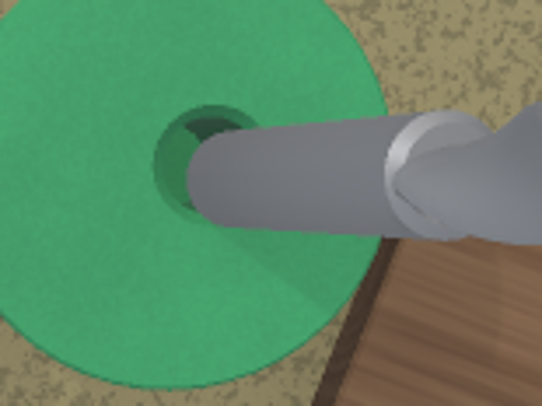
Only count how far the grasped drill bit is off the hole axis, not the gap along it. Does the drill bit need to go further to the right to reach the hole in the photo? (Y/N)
N

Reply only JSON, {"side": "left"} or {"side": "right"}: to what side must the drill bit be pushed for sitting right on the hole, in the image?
{"side": "left"}

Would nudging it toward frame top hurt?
No

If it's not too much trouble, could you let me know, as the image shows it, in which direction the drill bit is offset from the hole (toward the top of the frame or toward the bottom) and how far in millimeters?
Toward the bottom of the frame, 1.6 mm

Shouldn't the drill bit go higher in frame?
Yes

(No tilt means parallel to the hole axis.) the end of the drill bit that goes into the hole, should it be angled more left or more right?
right

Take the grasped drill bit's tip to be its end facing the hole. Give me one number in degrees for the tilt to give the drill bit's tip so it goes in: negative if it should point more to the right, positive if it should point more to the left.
-7°

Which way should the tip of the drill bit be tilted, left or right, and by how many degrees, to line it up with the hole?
Right, 7 degrees
